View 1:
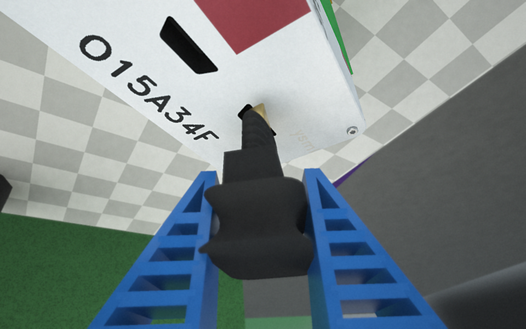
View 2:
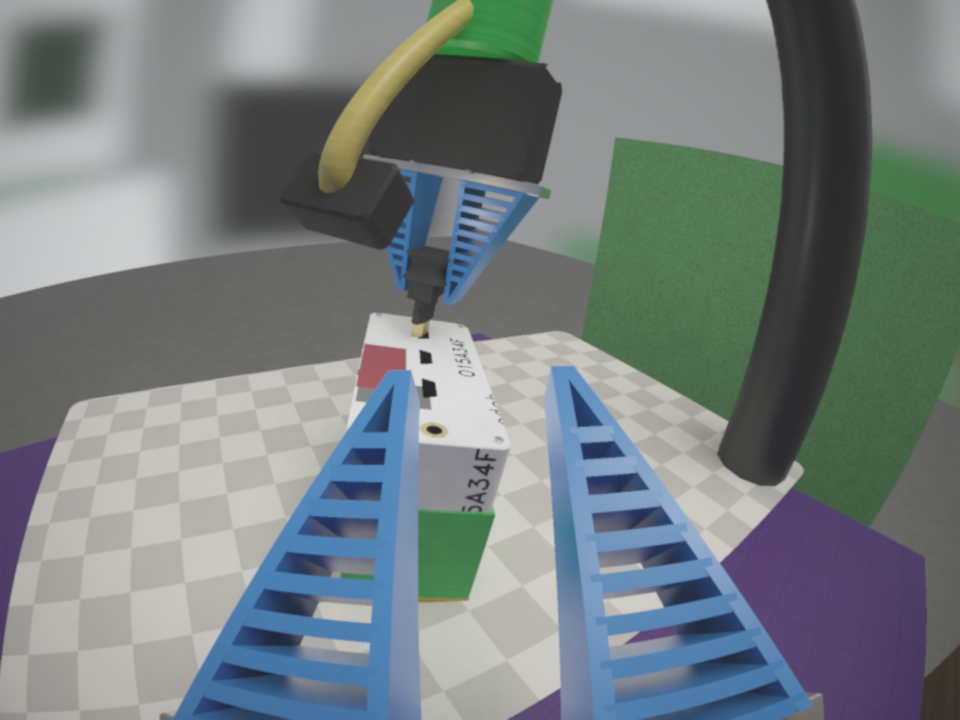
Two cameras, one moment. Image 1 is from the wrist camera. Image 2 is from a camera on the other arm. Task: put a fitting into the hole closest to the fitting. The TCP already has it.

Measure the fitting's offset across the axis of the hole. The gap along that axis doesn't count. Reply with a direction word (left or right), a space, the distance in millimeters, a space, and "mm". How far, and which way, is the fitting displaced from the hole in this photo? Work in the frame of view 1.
right 1.6 mm
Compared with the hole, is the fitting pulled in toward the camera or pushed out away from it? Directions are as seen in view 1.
Pulled in
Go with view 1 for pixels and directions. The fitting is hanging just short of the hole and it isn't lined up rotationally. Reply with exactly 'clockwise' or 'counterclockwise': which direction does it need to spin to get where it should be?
counterclockwise
